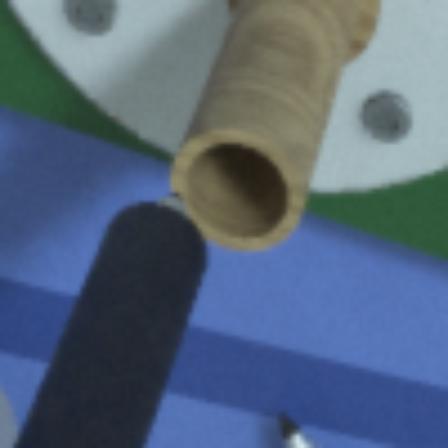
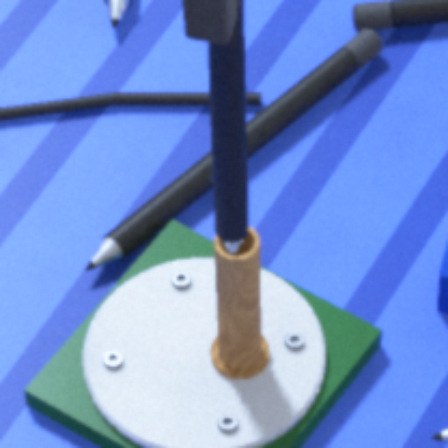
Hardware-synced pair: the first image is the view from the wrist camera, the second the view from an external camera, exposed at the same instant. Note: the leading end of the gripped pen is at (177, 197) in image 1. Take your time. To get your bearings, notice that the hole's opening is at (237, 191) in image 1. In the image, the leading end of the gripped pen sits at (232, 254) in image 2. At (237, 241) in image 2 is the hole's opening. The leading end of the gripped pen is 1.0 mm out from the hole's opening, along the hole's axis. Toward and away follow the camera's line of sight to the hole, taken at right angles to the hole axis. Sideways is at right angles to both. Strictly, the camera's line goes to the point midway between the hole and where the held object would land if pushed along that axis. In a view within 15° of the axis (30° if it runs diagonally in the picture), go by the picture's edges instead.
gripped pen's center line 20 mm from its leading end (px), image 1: (135, 304)
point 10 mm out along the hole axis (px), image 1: (220, 242)
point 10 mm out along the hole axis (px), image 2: (236, 216)
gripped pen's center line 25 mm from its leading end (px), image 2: (230, 190)
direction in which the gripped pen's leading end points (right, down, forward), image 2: [0.01, 0.62, 0.78]
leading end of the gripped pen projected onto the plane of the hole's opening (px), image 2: (232, 257)
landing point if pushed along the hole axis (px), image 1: (179, 192)
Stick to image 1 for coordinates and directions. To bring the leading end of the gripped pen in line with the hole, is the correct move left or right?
right
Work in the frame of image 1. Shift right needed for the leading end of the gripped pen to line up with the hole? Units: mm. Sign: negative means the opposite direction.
4.4
